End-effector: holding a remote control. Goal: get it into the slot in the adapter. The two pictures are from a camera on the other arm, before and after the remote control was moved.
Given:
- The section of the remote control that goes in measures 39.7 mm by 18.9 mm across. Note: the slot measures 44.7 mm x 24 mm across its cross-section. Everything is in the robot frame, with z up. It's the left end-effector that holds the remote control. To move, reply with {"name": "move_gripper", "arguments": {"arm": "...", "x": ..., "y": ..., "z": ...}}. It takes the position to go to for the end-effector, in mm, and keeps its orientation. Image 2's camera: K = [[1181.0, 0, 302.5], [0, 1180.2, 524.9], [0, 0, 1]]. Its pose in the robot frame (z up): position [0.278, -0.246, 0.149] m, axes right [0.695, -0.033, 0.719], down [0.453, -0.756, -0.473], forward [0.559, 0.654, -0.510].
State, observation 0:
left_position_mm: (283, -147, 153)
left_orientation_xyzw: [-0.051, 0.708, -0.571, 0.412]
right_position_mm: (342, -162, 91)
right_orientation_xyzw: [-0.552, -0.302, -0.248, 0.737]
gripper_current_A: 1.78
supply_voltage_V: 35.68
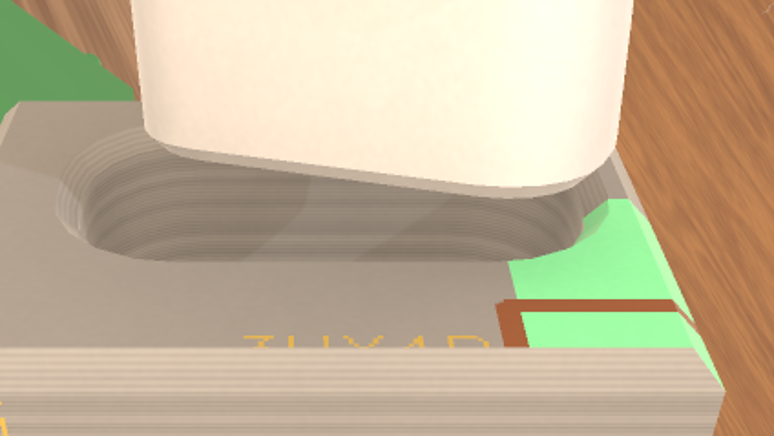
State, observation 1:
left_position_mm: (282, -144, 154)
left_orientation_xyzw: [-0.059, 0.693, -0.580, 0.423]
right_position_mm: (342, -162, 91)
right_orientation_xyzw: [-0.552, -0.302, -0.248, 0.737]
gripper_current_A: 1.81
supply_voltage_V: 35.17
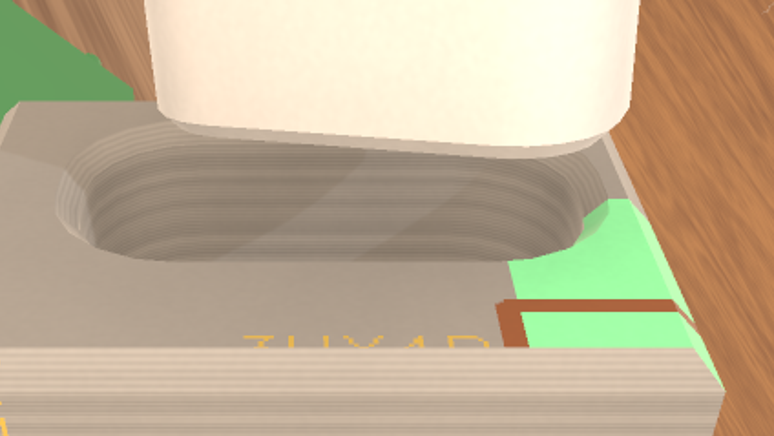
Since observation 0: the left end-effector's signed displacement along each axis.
(-1, 3, 1)

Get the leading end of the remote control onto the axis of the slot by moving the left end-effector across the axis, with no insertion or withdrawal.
{"name": "move_gripper", "arguments": {"arm": "left", "x": 279, "y": -143, "z": 151}}
